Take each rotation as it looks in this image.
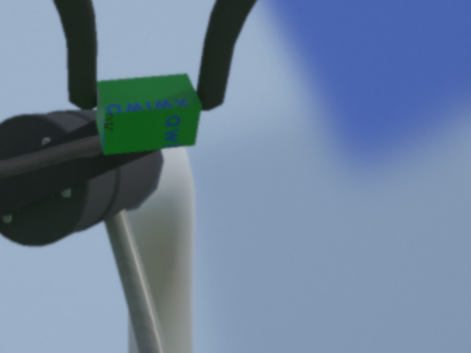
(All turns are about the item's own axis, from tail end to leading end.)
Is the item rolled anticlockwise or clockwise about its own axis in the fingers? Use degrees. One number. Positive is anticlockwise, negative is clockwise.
9
